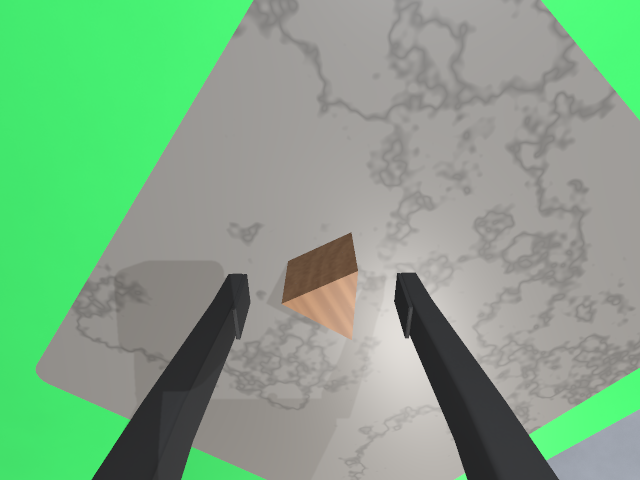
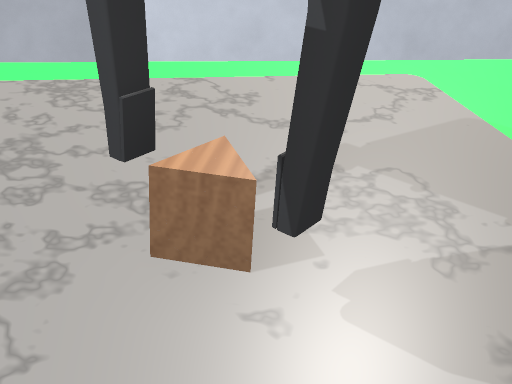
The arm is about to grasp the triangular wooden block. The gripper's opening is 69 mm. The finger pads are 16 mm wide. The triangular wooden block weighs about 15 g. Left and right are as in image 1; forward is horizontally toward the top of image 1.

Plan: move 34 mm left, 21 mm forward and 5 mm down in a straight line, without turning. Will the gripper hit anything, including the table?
Yes.
